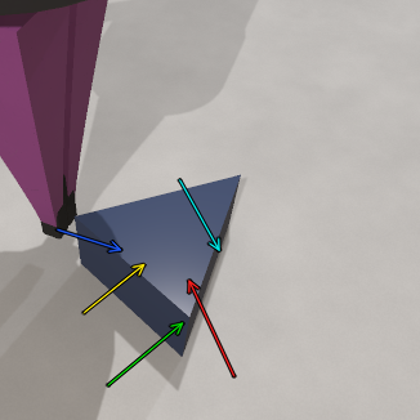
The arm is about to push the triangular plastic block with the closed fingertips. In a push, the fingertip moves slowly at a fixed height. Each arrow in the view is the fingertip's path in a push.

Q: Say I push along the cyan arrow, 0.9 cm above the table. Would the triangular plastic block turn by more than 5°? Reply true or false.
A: true
